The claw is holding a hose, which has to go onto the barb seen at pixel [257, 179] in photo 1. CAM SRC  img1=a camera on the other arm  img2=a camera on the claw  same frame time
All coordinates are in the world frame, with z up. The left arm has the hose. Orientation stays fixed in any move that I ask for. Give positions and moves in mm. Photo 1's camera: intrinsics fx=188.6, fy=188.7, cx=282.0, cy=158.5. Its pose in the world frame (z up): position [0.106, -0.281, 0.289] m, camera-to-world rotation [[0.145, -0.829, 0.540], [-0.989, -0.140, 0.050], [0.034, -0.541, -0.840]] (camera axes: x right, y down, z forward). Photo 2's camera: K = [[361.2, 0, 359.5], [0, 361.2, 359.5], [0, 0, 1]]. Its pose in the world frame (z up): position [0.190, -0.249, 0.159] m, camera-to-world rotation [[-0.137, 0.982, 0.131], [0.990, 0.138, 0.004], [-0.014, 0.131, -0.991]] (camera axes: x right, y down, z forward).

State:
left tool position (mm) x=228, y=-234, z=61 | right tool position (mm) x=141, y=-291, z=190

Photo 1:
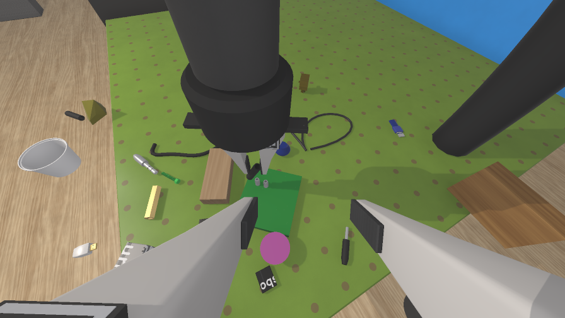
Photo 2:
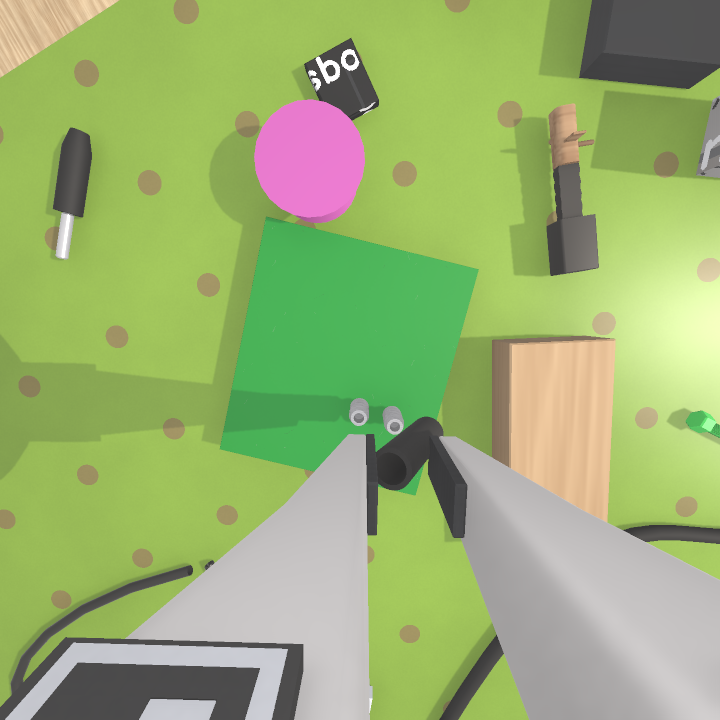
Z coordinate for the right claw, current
190 mm

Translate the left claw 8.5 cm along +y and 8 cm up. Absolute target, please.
x=228, y=-149, z=141
